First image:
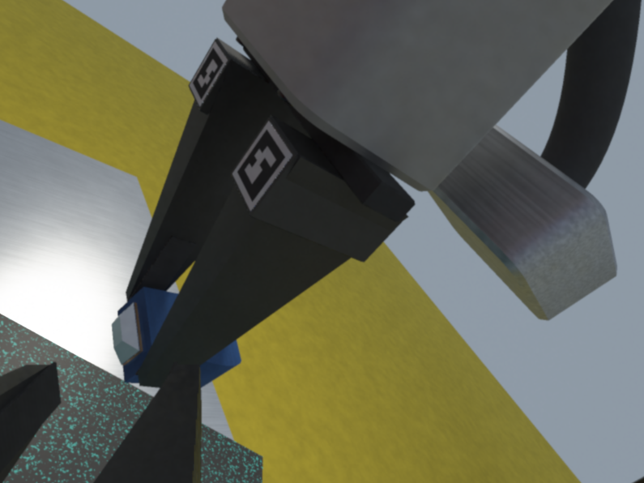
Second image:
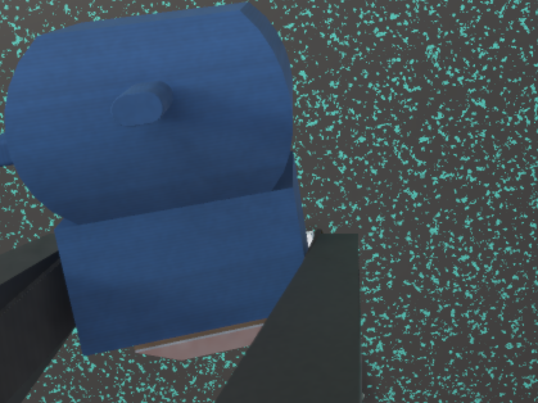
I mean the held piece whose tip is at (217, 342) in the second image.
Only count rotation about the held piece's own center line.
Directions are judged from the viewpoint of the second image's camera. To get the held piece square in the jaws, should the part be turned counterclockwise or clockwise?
Clockwise
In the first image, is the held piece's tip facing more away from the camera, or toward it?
Toward
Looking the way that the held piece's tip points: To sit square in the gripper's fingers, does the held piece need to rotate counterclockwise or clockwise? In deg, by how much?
Clockwise, 13 degrees
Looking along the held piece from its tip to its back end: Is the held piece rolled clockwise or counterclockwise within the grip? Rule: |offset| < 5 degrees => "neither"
Clockwise
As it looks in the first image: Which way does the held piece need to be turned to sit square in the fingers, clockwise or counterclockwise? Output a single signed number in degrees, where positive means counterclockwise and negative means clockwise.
13
